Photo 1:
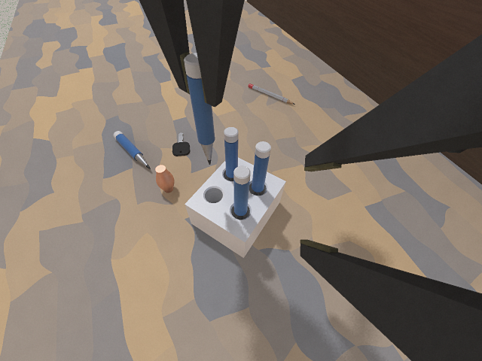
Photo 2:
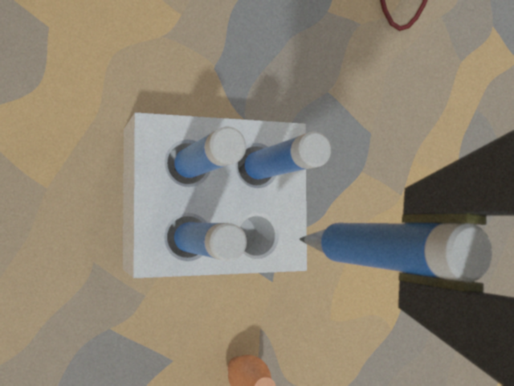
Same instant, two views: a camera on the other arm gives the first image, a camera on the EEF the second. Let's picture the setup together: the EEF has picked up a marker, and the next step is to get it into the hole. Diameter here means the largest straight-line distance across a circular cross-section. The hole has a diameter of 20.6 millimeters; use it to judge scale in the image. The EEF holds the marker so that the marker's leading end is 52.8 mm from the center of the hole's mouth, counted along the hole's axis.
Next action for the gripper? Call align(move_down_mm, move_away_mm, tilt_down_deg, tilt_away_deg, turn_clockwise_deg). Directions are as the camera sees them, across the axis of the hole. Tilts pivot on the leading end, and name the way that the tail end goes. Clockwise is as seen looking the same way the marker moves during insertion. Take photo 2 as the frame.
align(0.0, 0.3, 0, 0, 0)
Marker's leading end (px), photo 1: (209, 164)
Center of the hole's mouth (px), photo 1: (213, 194)
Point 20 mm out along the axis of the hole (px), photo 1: (212, 184)
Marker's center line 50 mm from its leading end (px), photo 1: (204, 122)
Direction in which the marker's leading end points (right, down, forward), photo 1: [-0.01, 0.59, 0.81]
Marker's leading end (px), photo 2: (300, 239)
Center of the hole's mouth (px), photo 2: (257, 235)
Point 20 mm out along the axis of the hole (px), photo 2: (272, 237)
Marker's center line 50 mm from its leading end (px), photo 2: (364, 244)
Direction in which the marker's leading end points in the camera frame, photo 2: [-0.34, 0.05, 0.94]
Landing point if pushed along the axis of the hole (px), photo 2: (257, 235)
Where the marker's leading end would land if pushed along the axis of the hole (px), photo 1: (213, 194)
